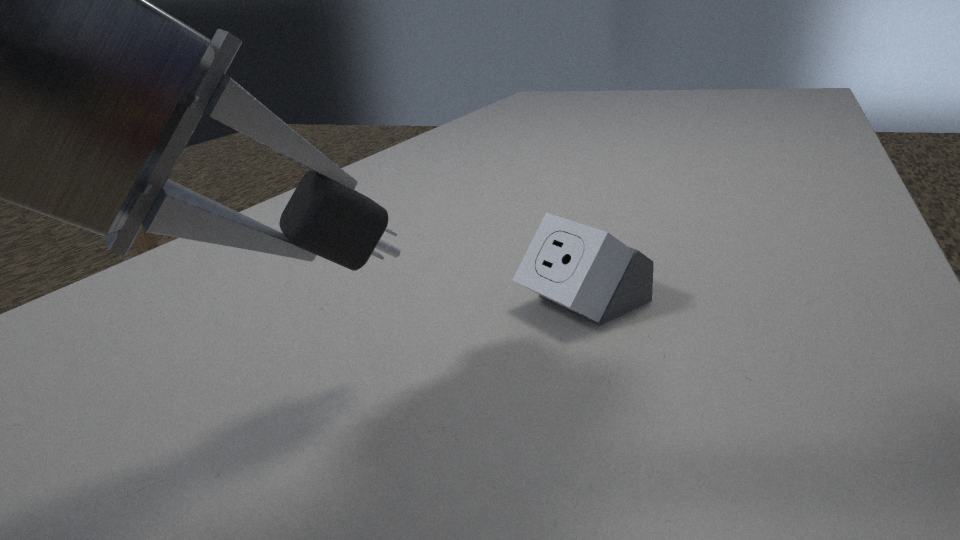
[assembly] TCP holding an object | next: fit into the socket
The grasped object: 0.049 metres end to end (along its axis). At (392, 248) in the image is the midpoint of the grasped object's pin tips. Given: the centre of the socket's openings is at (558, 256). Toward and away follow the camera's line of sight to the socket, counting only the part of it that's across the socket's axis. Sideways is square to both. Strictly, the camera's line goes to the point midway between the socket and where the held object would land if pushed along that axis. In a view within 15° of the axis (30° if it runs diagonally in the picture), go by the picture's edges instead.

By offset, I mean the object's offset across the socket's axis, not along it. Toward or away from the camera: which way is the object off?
Away from the camera
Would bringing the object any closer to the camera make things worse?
No
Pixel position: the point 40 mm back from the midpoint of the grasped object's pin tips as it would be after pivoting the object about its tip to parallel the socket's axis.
(320, 214)
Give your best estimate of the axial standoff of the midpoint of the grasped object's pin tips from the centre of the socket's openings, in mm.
89.7 mm
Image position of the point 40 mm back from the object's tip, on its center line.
(320, 214)
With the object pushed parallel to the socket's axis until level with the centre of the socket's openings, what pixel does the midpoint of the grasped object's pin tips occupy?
(513, 307)
